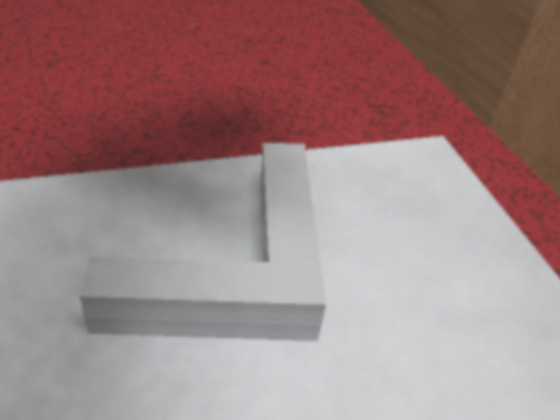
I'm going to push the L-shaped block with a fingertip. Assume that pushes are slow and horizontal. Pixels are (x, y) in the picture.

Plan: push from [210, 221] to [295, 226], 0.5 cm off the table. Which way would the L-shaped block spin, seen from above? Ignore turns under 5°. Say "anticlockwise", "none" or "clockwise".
clockwise
